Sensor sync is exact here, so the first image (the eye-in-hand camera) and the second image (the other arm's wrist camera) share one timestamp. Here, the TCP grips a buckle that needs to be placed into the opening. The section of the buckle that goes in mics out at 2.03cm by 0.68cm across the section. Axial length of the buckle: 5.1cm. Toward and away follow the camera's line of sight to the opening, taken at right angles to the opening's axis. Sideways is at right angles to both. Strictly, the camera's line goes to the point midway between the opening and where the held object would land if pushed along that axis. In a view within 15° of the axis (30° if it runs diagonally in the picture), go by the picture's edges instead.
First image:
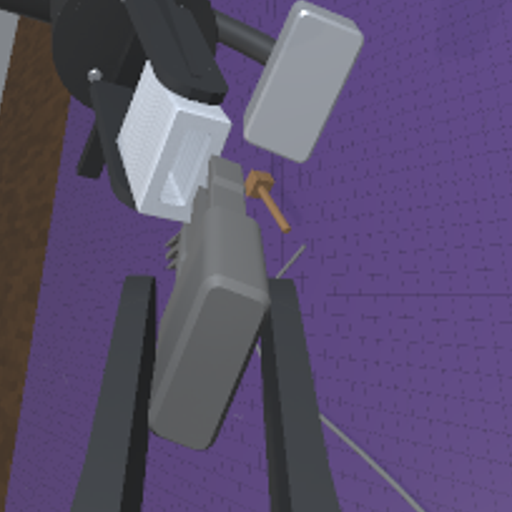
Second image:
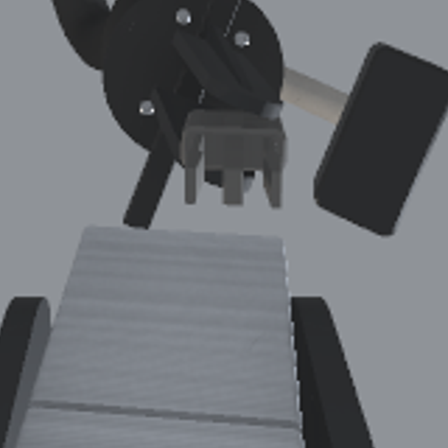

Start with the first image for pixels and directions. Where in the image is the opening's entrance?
[185, 167]
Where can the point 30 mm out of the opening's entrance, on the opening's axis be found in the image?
[218, 236]
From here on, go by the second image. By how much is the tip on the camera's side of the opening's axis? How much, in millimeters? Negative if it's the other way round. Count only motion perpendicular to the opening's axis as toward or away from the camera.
-4.4
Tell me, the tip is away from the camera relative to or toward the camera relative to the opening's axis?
away
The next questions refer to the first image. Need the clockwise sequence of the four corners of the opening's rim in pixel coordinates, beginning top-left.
[186, 127], [212, 134], [184, 207], [158, 201]
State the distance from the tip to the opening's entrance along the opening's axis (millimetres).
29.5 mm
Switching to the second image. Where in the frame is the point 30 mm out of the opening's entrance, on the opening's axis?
[193, 163]
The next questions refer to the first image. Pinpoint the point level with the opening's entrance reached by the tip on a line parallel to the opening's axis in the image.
[179, 137]
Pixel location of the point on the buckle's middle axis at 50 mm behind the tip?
[208, 364]
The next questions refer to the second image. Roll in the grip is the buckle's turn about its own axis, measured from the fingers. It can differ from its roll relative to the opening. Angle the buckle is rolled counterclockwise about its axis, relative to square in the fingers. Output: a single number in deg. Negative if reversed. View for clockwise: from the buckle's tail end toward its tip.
-20
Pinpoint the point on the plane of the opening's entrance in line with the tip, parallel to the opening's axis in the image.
[231, 303]
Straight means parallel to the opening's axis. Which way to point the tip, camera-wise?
Away from the camera.
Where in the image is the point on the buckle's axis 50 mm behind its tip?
[233, 129]
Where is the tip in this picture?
[233, 188]
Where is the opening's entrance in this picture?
[182, 274]
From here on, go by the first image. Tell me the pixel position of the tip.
[210, 198]
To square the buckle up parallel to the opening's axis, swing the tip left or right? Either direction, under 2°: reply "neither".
left
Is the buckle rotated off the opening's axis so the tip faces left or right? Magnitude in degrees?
right, 12°
